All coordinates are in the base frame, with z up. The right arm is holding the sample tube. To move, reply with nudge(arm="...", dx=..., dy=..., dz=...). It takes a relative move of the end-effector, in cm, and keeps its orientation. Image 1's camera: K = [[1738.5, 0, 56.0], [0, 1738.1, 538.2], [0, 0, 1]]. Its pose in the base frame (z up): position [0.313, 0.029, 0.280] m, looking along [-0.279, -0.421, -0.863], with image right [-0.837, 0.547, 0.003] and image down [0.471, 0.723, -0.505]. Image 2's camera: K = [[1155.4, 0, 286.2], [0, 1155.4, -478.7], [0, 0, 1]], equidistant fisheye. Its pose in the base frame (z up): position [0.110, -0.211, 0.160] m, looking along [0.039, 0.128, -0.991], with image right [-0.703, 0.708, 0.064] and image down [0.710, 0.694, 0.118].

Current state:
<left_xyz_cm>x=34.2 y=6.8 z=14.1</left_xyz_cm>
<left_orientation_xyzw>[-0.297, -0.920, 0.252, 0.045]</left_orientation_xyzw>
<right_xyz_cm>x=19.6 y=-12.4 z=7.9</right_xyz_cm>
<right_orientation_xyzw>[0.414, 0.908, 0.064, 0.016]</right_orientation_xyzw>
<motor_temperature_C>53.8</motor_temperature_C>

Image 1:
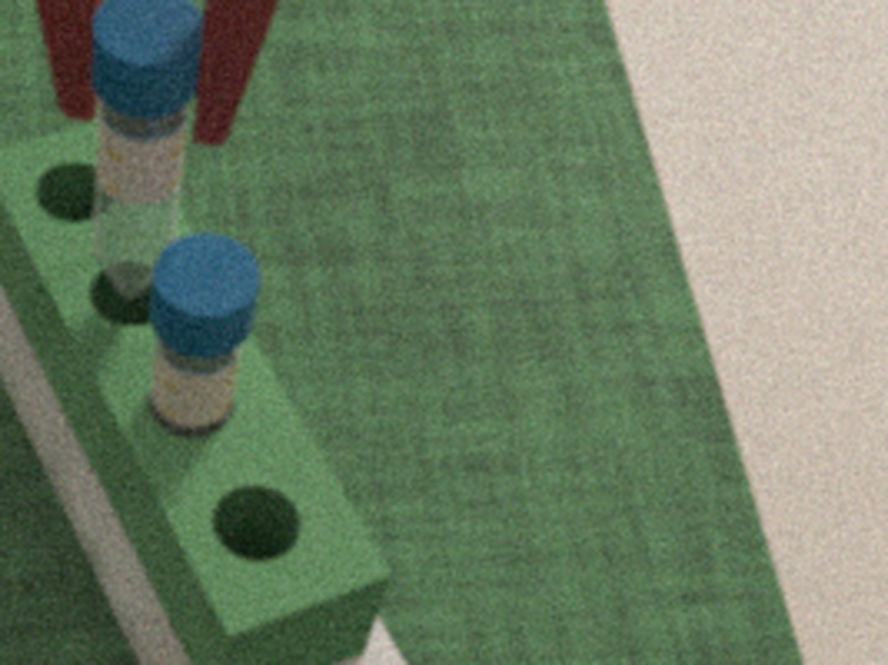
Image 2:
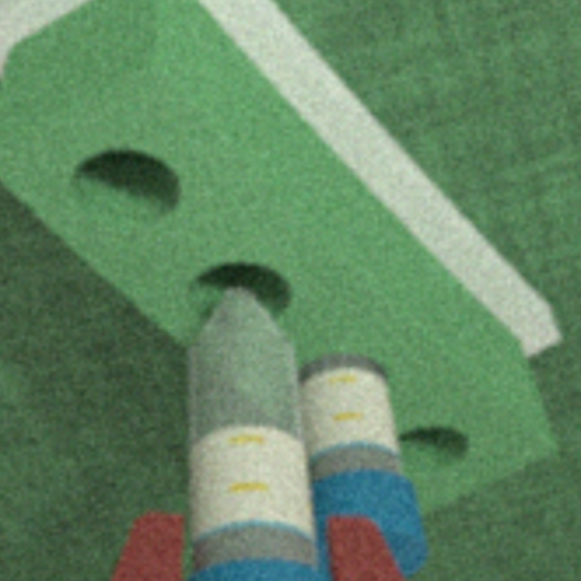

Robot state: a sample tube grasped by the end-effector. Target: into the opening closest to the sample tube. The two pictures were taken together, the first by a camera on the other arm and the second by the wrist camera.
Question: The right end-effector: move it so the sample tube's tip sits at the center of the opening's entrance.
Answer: nudge(arm="right", dx=0.0, dy=0.0, dz=0.0)
